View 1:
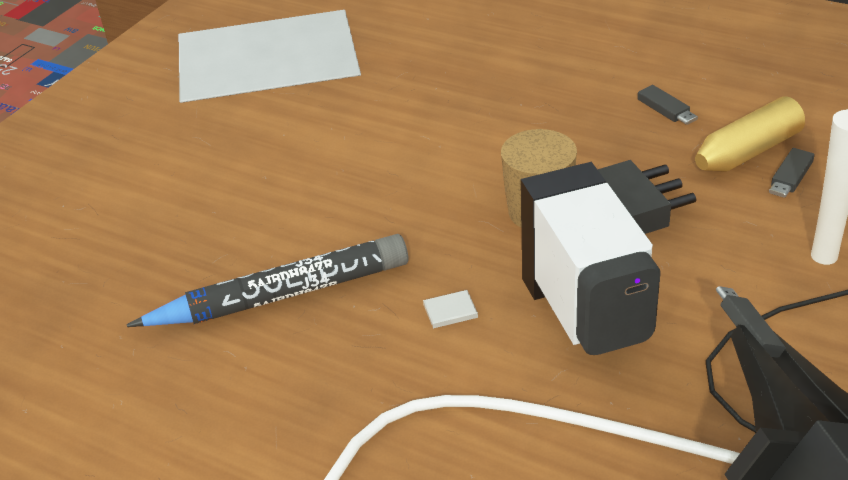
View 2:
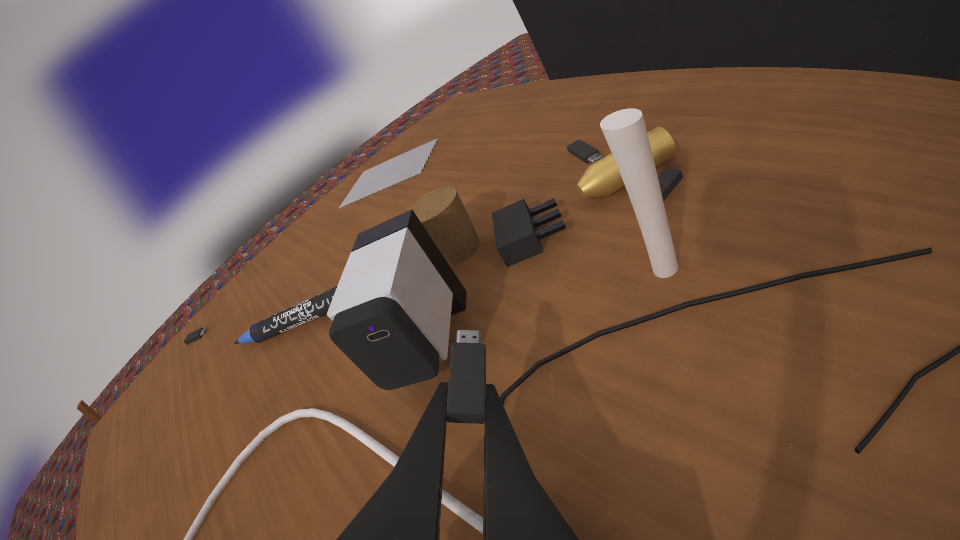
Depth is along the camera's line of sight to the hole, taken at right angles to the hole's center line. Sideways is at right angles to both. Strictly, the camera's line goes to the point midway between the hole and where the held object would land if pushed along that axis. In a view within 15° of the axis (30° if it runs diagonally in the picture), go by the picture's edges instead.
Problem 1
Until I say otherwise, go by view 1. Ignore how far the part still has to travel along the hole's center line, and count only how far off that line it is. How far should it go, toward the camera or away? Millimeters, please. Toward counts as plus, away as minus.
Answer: +23 mm
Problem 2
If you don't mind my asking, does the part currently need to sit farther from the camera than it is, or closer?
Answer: closer
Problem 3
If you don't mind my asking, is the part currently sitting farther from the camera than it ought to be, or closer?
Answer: farther
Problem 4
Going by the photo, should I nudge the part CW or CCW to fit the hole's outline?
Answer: Nudge it 29° CCW.
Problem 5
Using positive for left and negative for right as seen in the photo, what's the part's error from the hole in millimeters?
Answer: -26 mm
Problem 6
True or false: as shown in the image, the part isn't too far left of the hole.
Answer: True
